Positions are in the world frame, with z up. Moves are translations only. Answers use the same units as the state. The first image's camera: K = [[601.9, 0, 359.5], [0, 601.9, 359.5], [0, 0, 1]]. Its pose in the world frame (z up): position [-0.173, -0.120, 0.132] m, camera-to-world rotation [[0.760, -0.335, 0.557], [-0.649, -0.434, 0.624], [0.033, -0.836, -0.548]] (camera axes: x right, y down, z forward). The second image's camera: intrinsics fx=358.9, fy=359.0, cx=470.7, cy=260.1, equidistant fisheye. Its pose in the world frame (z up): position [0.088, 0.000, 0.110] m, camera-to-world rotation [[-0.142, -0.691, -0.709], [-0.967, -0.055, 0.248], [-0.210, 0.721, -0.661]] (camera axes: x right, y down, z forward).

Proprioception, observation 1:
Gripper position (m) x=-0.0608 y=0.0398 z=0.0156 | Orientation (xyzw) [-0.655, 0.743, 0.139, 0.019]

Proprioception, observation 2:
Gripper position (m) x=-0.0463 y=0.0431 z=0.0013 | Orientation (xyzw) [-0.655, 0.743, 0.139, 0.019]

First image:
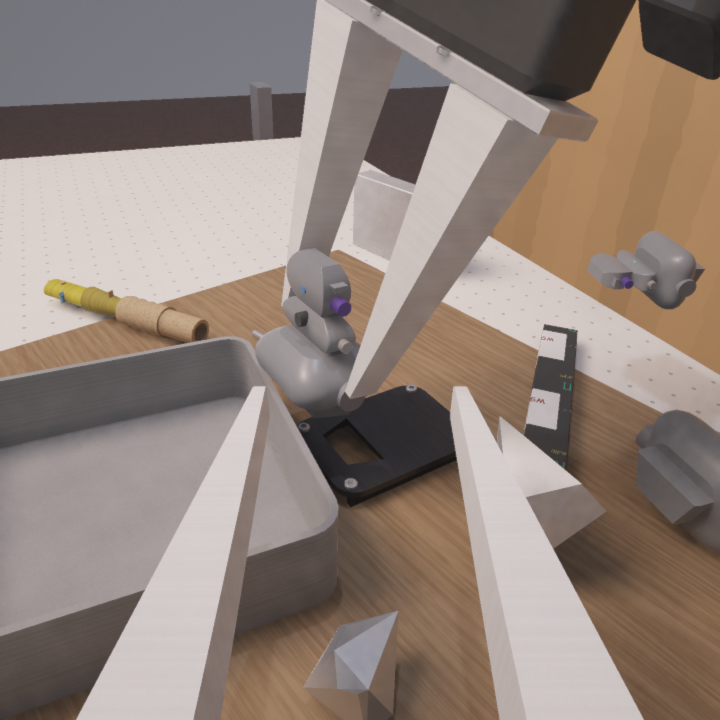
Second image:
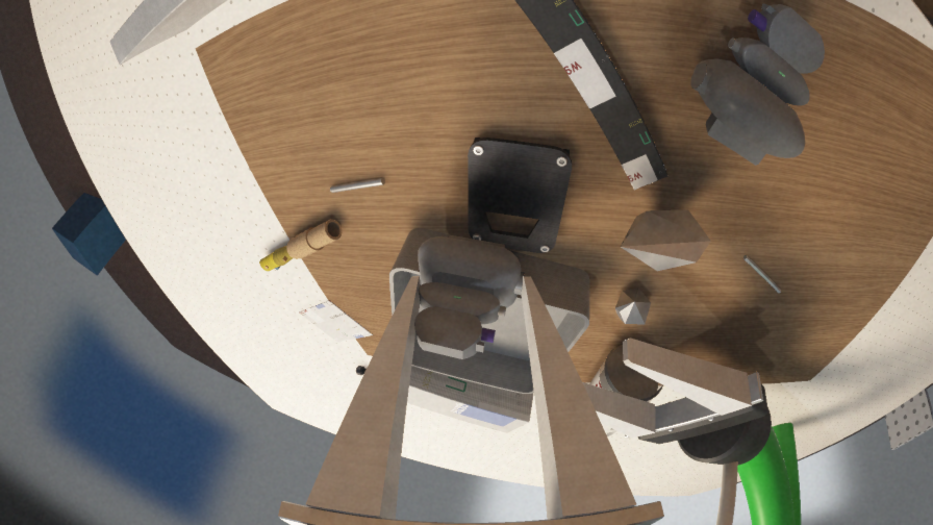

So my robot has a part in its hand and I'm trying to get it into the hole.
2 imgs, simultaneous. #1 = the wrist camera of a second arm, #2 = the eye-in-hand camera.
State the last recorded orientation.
[-0.655, 0.743, 0.139, 0.019]

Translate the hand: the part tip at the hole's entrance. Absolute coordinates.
x=-0.0413 y=0.0263 z=-0.0136
